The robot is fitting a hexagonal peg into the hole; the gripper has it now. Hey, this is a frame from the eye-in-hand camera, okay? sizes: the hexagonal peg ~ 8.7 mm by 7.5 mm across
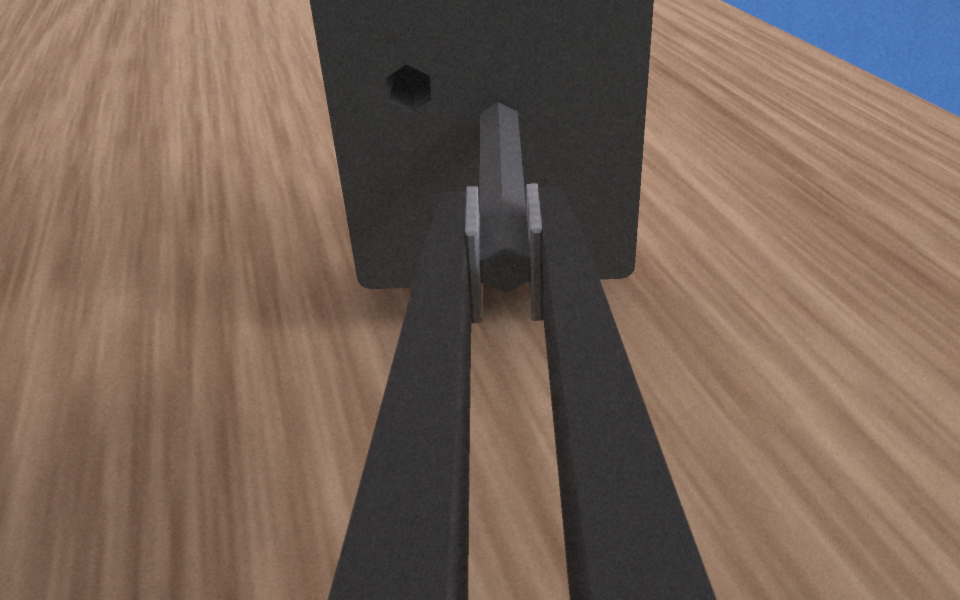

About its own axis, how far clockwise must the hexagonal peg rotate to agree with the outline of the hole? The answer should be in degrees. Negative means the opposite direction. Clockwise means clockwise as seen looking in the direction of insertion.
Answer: 0

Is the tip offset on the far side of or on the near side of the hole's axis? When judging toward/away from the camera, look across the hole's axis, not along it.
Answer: far side

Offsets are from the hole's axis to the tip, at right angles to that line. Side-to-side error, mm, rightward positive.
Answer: 18.5 mm

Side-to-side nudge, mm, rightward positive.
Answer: -18.5 mm

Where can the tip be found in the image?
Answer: [499, 122]

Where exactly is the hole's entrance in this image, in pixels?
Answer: [408, 89]

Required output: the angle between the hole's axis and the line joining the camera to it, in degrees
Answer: 22

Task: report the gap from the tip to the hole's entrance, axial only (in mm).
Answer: 2.0

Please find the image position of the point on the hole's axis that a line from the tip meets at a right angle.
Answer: [408, 92]

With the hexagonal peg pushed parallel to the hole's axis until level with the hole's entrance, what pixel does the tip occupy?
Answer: [499, 118]

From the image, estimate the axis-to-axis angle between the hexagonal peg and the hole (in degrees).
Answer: 0
